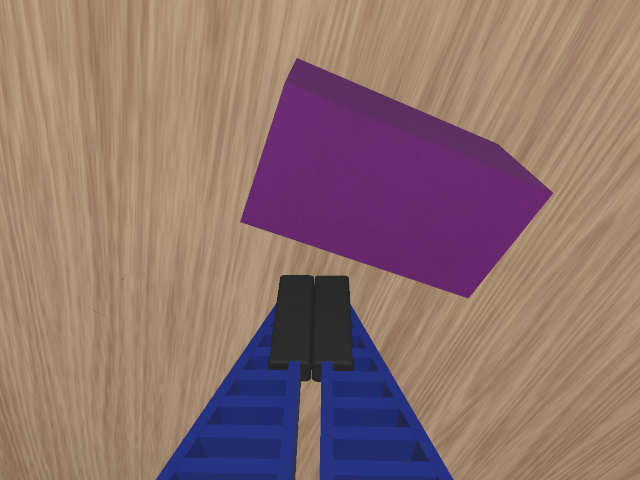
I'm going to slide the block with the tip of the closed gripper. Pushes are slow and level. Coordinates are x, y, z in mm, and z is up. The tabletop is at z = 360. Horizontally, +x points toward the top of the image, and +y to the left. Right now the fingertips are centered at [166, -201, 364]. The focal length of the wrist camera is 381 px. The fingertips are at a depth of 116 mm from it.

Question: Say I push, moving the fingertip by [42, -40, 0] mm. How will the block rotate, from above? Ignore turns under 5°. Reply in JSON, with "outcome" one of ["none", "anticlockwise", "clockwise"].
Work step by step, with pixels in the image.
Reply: The push goes from [314, 284] to [475, 153].
In the image, it goes mostly right.
The center of mass is at [383, 178]. Projected to the push's height, it's at [378, 162].
The push's line passes below the center of mass.
Pushing right, below the center of mass, turns it counterclockwise.
Answer: {"outcome": "anticlockwise"}
